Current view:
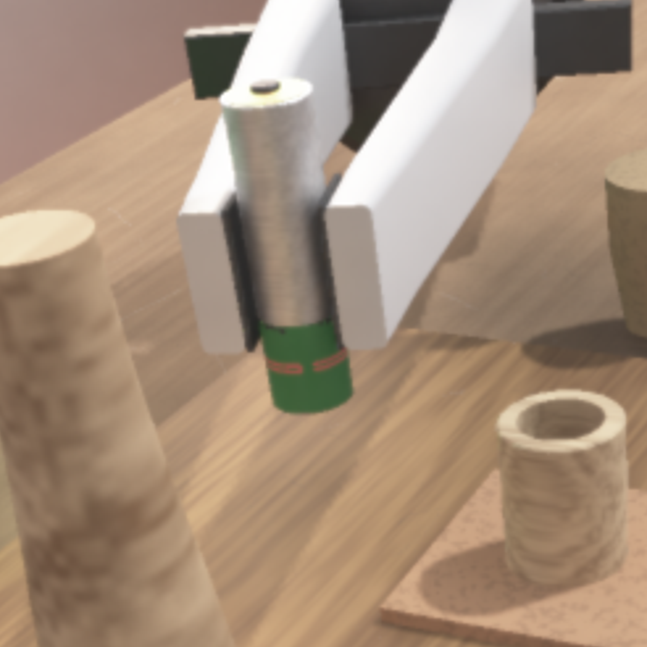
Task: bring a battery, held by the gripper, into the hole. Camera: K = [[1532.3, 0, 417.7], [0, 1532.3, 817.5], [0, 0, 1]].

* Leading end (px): (313, 397)
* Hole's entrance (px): (560, 419)
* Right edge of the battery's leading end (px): (353, 393)
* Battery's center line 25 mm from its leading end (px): (290, 254)
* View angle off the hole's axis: 63°
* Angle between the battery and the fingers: 89°
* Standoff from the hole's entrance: 0.0066 m
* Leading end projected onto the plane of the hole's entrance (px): (318, 432)
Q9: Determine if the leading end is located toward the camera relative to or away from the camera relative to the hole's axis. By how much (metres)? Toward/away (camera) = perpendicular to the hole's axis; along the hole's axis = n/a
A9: 0.0052 m away
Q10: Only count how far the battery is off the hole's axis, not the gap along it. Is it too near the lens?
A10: No
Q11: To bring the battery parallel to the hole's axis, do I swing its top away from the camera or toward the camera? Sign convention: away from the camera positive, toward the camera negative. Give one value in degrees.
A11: -1
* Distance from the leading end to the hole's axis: 0.0426 m
